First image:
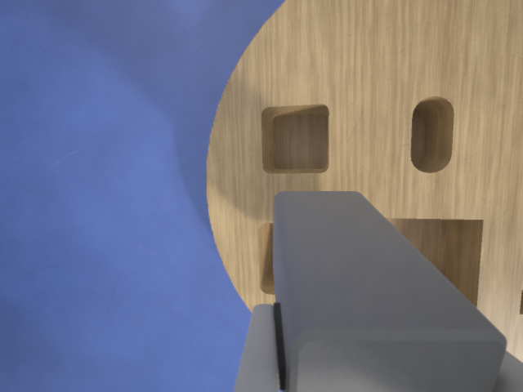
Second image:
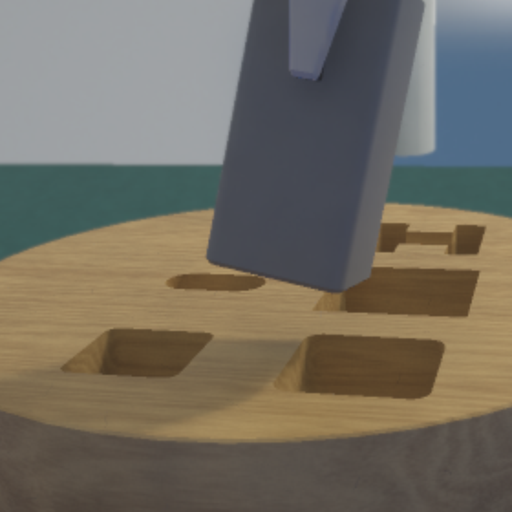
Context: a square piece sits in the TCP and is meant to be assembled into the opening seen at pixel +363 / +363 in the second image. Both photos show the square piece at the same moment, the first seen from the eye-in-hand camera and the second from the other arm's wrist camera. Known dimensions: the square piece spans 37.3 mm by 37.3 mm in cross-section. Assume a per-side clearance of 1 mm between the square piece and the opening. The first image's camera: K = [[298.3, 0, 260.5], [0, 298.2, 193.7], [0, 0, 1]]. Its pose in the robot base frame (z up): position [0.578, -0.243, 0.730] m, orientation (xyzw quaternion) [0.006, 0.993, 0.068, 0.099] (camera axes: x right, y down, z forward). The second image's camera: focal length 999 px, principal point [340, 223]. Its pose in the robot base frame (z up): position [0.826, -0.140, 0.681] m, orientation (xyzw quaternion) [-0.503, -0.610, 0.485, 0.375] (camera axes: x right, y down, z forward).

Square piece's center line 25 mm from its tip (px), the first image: [328, 261]
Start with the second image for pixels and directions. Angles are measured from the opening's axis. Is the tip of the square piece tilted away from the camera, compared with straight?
No
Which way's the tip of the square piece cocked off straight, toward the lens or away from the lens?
Toward
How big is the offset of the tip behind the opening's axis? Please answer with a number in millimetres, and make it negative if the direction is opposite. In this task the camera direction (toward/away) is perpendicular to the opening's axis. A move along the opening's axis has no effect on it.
15.4
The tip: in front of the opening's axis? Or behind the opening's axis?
Behind
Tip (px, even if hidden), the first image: [316, 231]
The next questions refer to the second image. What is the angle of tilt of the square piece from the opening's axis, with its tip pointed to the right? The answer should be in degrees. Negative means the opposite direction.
-13
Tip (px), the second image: [290, 271]
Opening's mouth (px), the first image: [295, 260]
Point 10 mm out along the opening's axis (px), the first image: [294, 267]
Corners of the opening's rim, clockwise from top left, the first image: [257, 222], [335, 224], [334, 298], [259, 293]
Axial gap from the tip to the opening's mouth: 20.8 mm
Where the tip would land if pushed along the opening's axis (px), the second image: [293, 344]
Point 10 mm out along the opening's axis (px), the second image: [362, 327]
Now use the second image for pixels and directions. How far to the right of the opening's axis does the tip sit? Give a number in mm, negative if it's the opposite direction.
-18.2
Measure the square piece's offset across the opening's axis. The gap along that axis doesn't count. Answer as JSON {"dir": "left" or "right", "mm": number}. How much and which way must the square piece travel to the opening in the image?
{"dir": "right", "mm": 18.2}
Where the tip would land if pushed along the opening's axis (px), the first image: [316, 220]
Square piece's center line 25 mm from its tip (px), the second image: [308, 179]
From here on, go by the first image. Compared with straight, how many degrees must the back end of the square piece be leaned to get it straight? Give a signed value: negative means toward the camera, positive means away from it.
-9°
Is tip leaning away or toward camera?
toward
